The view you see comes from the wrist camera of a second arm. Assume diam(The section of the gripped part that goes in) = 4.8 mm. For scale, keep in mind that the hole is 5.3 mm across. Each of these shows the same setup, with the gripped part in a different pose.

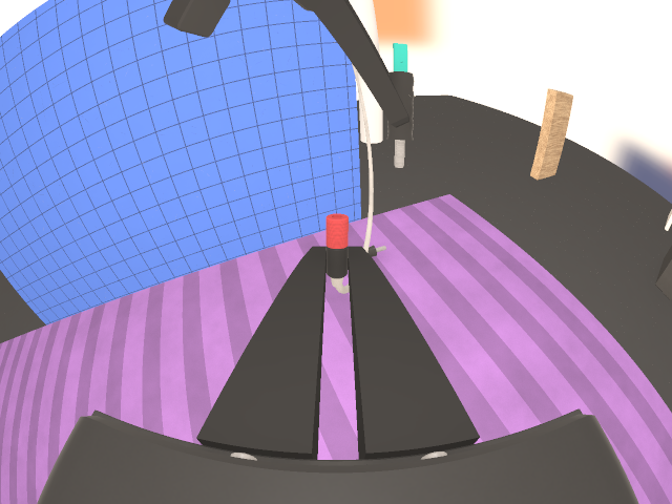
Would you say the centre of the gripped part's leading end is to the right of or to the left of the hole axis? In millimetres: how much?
Right, 29 mm

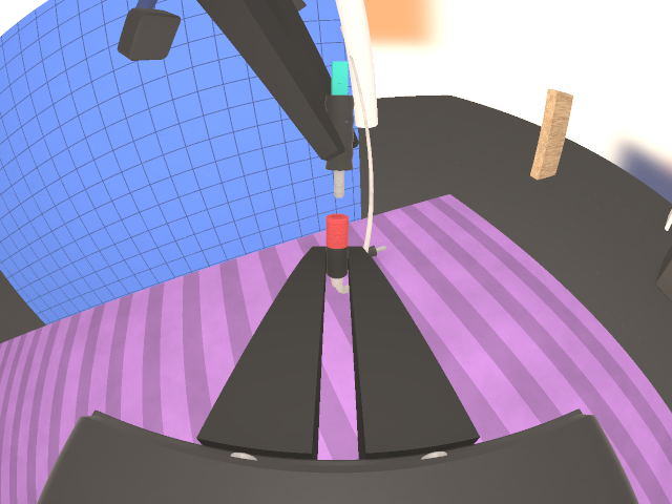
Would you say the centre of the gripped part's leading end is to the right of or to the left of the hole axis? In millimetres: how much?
Right, 1 mm

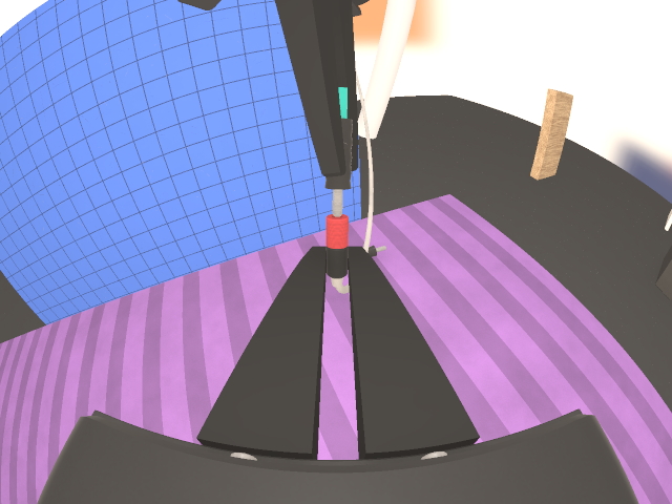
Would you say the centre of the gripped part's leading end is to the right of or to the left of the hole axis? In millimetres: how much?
0 mm

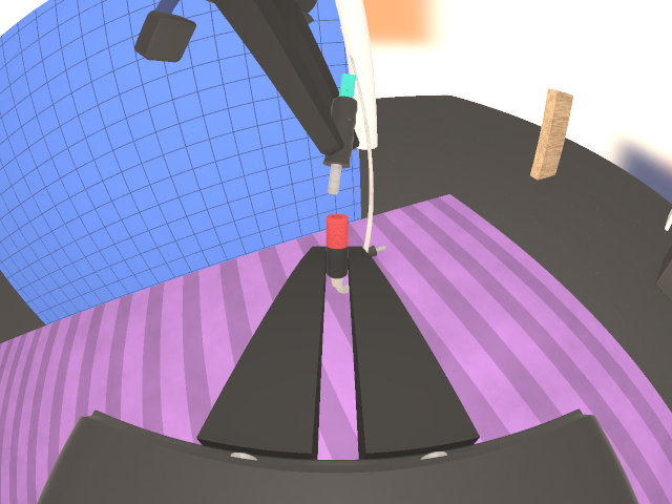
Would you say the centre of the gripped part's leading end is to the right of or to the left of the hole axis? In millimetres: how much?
Left, 2 mm

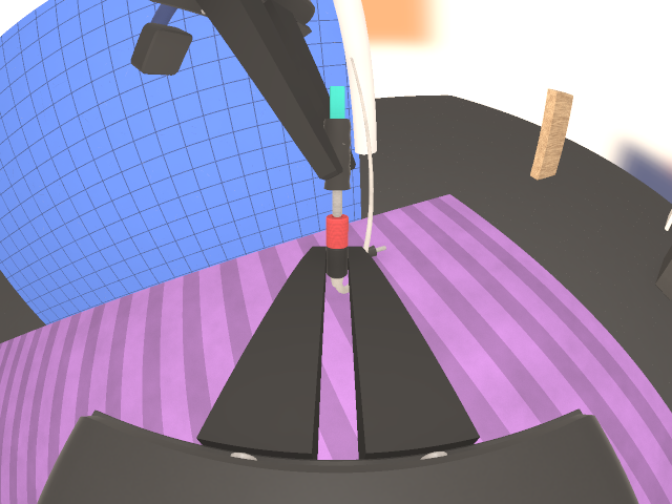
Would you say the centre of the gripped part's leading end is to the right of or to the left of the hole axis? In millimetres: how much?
0 mm

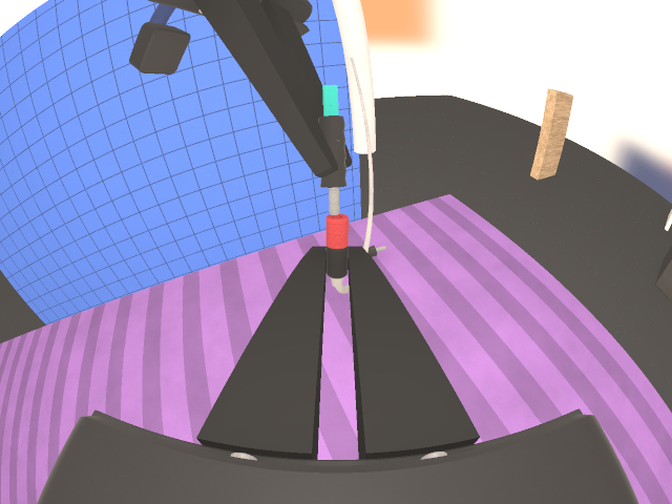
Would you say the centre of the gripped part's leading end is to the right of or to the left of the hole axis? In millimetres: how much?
Left, 1 mm

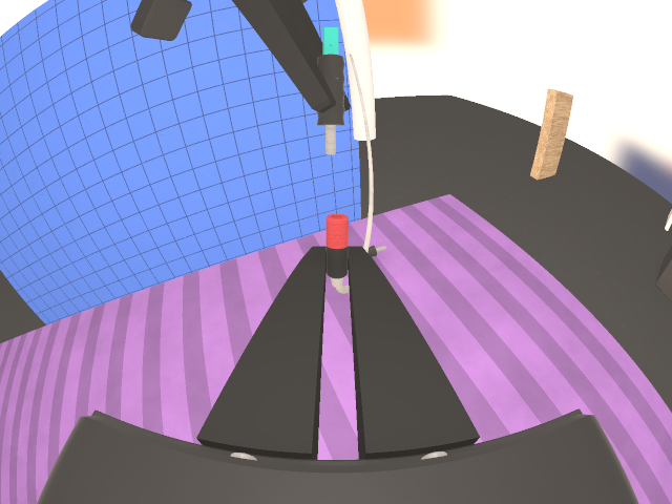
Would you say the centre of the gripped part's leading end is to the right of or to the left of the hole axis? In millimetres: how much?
Left, 3 mm

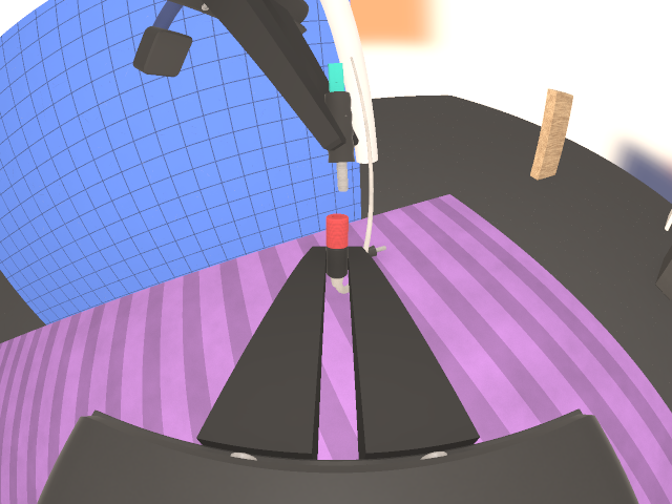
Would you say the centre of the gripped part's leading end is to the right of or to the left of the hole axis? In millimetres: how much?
Right, 3 mm
